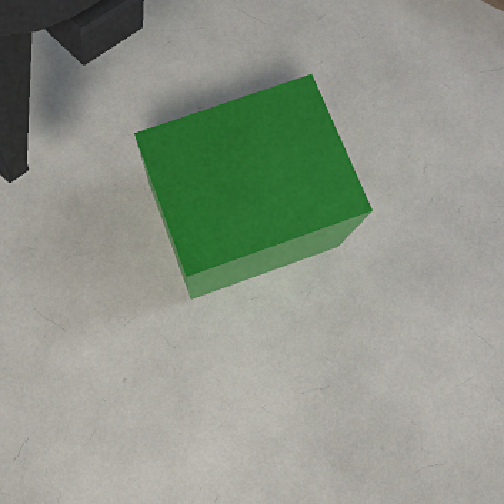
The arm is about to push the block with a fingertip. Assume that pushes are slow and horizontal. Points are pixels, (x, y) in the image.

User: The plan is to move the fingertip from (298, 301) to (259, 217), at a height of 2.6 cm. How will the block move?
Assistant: It slides along with almost no turn.
